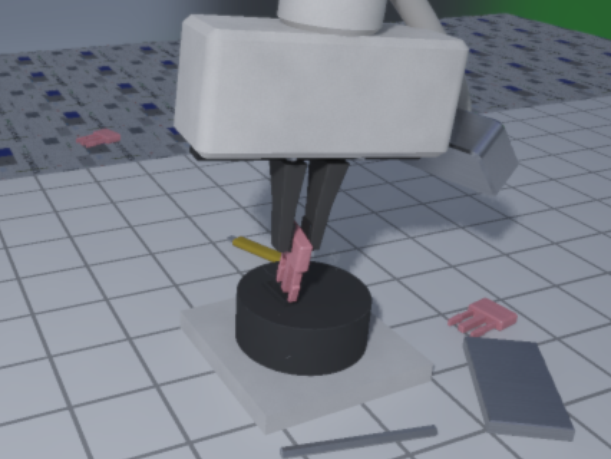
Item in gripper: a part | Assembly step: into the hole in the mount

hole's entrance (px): [279, 290]
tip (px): [286, 289]
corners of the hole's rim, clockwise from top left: [265, 282], [273, 280], [294, 298], [285, 300]
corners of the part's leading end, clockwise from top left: [276, 279], [283, 278], [296, 300], [288, 302]
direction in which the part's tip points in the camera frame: [-0.09, 0.82, 0.56]
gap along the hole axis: 0.0037 m
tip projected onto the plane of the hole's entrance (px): [285, 296]
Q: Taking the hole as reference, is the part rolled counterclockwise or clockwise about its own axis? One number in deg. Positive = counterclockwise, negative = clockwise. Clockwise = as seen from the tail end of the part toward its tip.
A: -8
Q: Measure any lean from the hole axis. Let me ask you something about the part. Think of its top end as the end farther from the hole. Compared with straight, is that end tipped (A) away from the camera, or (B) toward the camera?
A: B
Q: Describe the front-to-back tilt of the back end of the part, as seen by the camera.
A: Leaning toward the camera
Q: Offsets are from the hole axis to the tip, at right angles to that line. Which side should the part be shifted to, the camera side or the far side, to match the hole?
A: The far side, 5.5 mm.
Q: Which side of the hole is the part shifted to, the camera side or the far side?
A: The camera side, 5.5 mm.
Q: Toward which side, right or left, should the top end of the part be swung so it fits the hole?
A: left
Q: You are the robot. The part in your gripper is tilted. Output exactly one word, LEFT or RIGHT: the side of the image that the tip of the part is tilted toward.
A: LEFT
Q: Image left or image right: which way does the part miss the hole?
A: Image right
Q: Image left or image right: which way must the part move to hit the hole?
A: Image left
